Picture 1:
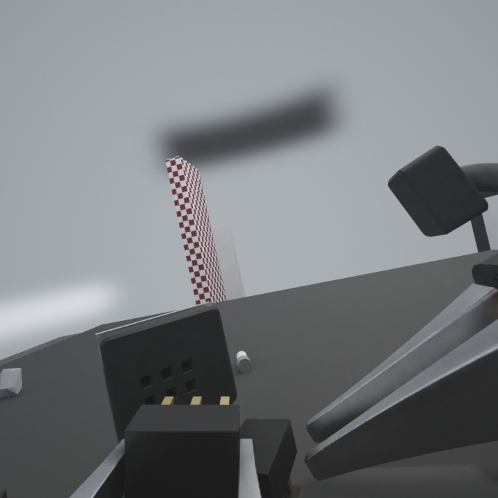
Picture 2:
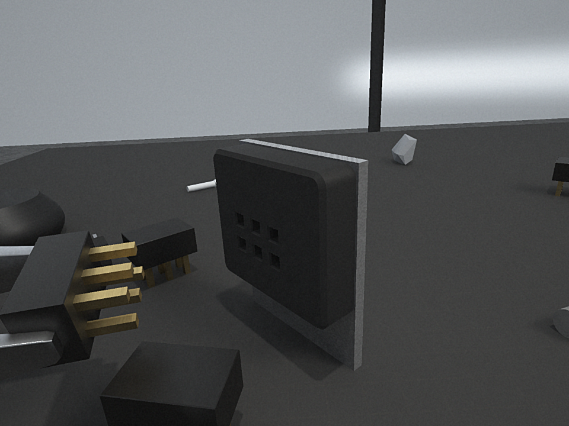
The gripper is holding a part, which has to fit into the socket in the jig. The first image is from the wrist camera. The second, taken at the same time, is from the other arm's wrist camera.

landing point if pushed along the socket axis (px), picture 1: (169, 381)
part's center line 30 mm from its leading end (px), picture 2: (43, 298)
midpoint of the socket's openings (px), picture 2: (256, 240)
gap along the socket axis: 51.9 mm
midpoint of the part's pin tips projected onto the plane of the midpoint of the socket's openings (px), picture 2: (256, 237)
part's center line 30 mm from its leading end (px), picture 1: (183, 464)
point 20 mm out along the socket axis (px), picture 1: (178, 394)
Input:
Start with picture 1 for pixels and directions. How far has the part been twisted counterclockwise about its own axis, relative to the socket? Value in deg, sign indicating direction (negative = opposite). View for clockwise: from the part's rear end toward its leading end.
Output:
-12
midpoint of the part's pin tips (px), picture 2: (136, 282)
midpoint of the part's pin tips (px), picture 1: (197, 414)
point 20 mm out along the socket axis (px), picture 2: (215, 255)
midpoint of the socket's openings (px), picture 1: (169, 383)
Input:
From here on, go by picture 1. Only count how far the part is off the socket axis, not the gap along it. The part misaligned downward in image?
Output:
No
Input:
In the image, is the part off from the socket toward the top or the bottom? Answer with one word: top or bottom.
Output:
top
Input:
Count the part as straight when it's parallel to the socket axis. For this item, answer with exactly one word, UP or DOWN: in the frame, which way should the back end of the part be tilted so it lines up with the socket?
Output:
UP
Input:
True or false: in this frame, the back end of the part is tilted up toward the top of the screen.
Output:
False
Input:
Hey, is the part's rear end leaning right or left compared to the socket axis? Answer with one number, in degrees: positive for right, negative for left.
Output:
-27
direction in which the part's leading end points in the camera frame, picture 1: [0.00, 0.00, 1.00]
